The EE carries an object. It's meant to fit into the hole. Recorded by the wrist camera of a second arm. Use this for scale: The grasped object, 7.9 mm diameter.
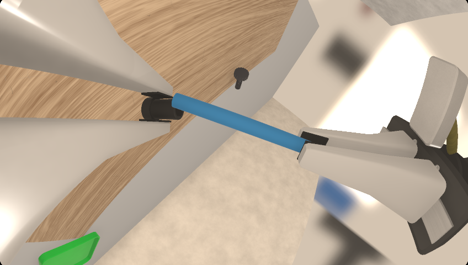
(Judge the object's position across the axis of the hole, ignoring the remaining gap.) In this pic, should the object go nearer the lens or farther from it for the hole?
Farther
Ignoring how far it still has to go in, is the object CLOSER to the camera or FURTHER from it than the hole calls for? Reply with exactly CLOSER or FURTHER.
CLOSER
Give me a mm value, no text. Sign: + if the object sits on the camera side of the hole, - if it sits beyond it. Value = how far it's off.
8.8
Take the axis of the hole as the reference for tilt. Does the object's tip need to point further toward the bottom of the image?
Yes
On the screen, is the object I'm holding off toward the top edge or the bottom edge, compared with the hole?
top
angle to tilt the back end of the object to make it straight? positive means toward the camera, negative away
+9°
